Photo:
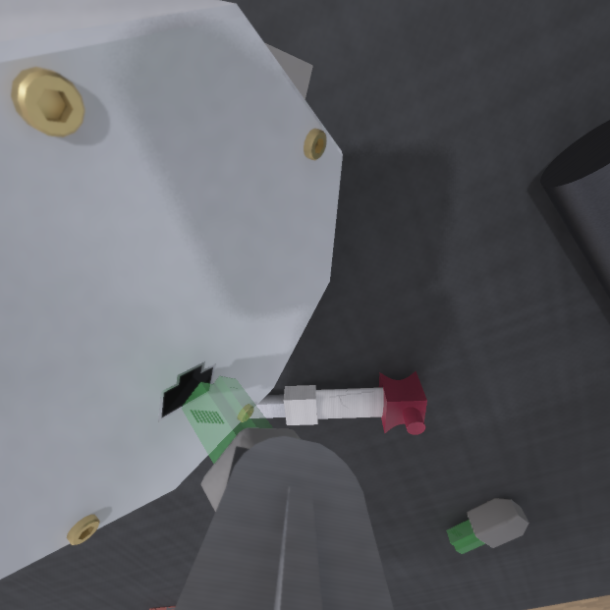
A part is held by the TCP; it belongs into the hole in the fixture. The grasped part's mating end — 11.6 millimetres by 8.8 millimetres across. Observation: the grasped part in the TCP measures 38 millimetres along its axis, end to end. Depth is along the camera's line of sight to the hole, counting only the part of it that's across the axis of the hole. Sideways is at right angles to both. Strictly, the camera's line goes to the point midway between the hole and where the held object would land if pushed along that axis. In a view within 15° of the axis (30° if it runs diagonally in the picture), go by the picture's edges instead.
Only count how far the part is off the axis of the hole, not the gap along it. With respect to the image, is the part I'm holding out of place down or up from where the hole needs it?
up

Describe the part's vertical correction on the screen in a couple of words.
Move it down

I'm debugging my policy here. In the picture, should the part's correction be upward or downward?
Downward

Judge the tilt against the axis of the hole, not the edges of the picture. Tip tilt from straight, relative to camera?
8° away from the camera.

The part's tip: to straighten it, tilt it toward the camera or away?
Toward, by 8°.

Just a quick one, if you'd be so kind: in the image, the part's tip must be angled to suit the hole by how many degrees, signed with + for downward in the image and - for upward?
+13°

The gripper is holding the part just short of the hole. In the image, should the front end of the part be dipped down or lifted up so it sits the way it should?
down

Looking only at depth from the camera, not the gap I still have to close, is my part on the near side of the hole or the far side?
It's on the far side.

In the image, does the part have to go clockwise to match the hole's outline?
No.

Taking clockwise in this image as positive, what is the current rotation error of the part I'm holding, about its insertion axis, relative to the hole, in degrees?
+30°
